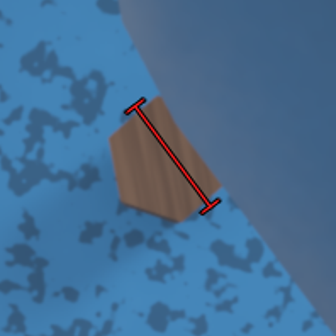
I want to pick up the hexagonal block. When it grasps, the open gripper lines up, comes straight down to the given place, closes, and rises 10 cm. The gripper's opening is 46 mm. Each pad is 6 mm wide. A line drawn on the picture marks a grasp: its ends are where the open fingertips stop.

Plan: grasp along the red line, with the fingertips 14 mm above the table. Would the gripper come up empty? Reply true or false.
false
